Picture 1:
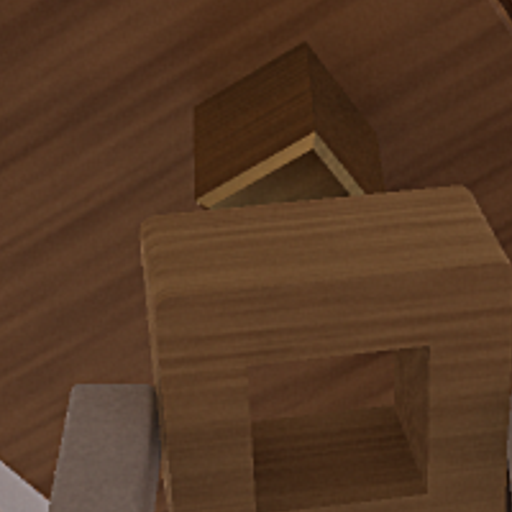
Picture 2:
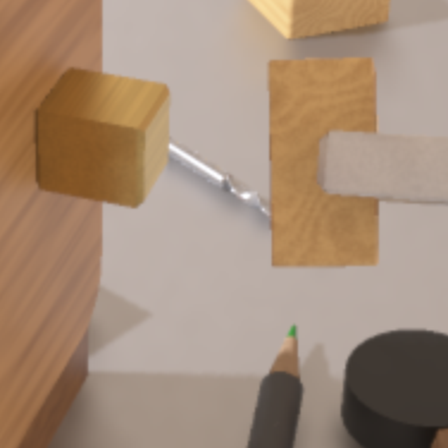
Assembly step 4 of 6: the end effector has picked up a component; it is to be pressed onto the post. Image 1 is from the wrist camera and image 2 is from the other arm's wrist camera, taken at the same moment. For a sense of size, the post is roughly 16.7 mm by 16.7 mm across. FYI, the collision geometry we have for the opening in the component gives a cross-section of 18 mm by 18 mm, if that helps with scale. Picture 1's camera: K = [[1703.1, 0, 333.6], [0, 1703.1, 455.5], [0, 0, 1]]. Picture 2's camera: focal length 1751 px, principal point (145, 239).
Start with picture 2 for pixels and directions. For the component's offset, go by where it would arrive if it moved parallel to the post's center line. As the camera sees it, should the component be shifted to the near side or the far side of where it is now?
the near side
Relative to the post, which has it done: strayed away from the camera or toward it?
away
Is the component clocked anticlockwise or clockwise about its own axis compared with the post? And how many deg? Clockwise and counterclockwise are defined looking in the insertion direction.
Clockwise, 33 degrees
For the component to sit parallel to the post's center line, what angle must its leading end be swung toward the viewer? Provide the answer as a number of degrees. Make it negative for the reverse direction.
-6
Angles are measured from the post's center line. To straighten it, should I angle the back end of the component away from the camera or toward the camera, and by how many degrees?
Toward the camera, 6 degrees
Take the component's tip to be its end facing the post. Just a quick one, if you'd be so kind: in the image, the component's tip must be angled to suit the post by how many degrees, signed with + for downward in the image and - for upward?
-12°
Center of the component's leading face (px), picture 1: (312, 344)
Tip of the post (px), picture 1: (294, 219)
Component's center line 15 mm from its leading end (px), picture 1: (336, 419)
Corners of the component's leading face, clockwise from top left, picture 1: (137, 216), (472, 182), (464, 457), (164, 494)
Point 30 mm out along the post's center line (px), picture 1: (310, 397)
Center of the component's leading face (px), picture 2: (277, 166)
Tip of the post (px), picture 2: (157, 146)
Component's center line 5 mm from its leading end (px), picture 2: (305, 166)
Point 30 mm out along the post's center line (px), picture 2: (318, 176)
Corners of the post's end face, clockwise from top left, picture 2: (170, 92), (168, 161), (143, 201), (145, 131)
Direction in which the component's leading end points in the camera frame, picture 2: [-0.99, 0.02, 0.15]
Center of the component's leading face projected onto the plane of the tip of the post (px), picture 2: (158, 144)
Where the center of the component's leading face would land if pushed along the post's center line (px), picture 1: (300, 216)
